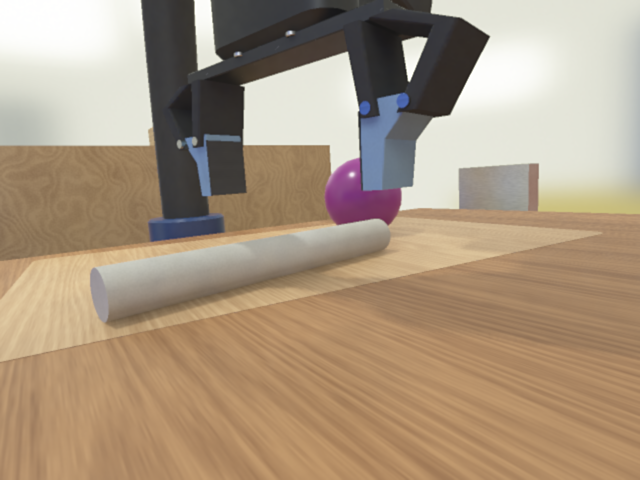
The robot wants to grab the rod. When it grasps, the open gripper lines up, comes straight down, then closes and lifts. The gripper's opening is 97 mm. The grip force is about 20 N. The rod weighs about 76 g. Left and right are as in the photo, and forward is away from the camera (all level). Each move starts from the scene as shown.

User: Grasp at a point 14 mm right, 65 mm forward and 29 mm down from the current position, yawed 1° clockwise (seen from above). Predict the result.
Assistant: It slips out of the fingers as they lift.

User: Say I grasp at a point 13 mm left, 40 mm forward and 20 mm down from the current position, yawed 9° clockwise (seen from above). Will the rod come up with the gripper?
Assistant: No.

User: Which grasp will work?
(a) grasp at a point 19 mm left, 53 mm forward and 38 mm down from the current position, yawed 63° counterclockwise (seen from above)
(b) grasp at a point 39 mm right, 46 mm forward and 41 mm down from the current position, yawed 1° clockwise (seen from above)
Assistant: (b)

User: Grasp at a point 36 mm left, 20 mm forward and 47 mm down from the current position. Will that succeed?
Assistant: Yes.

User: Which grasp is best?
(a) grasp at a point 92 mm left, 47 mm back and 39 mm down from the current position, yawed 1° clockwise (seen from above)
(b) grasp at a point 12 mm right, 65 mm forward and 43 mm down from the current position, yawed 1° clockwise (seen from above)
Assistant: (b)

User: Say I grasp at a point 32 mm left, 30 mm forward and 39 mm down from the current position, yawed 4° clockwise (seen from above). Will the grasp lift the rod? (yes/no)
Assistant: yes

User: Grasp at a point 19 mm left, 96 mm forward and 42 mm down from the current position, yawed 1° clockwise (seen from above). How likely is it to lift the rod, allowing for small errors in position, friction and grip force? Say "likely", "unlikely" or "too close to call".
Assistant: unlikely

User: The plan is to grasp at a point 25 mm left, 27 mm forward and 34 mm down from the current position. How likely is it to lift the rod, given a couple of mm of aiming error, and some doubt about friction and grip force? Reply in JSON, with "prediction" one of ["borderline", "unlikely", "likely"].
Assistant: {"prediction": "borderline"}

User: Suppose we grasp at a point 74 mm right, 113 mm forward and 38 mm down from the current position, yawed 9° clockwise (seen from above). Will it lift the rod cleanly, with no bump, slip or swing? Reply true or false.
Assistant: false

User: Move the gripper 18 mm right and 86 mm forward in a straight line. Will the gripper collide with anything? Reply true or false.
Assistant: false

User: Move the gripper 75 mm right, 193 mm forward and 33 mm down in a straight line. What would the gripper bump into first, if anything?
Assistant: The ball
